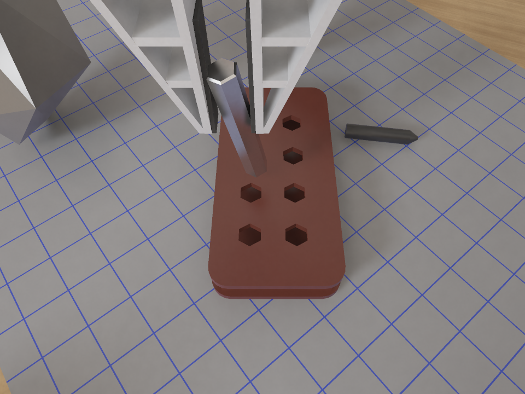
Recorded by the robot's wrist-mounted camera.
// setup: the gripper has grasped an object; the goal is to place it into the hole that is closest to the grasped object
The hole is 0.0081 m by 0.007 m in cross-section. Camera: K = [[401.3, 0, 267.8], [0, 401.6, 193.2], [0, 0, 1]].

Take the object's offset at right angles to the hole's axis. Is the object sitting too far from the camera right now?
Yes
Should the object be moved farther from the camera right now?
No
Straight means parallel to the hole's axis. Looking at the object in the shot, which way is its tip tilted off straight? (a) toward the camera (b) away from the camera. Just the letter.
b
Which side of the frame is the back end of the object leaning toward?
Left
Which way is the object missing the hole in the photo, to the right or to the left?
It's missing it to the right.
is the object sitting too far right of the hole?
yes
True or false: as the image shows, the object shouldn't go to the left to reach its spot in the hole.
False
